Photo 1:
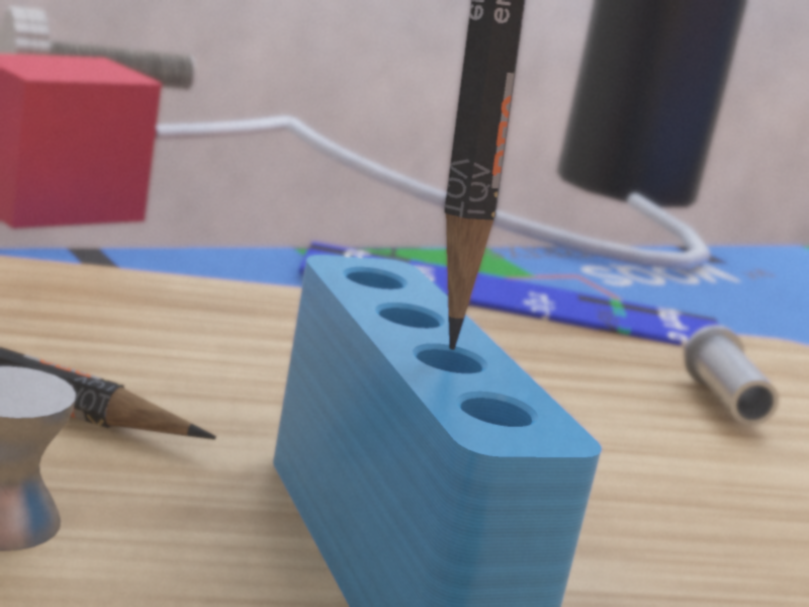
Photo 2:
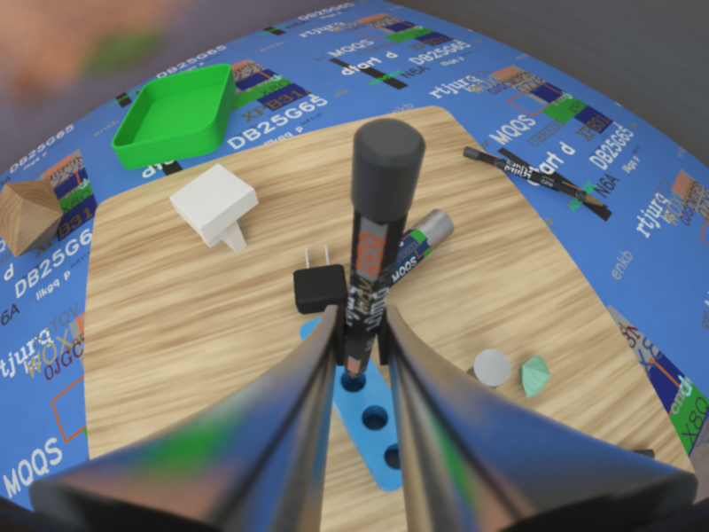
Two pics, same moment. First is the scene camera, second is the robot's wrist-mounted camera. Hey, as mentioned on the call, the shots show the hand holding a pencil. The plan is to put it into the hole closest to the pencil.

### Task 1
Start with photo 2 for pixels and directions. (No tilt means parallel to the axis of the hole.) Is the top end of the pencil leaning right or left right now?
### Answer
Right
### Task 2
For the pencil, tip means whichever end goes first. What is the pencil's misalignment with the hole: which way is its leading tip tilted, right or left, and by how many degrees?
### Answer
Left, 4 degrees
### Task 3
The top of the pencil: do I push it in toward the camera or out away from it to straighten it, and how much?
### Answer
Out away from the camera, 6 degrees
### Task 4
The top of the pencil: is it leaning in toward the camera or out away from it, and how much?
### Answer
In toward the camera, 6 degrees
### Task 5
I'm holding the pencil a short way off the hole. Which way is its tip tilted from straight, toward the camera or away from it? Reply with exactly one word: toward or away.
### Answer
away
